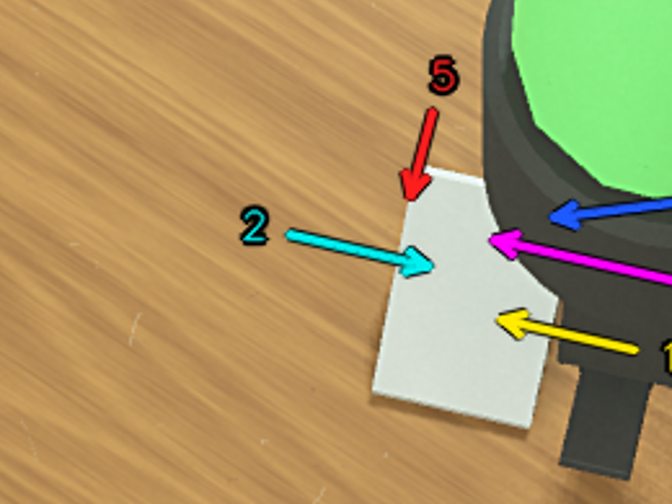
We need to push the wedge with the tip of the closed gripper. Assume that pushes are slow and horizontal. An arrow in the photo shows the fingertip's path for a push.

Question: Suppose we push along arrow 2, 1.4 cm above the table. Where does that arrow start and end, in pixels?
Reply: From [290, 234] to [427, 266]

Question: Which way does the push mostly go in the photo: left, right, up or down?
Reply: right

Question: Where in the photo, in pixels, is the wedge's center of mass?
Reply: [480, 280]

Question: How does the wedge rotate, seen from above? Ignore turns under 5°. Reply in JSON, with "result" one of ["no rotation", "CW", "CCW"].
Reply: {"result": "no rotation"}
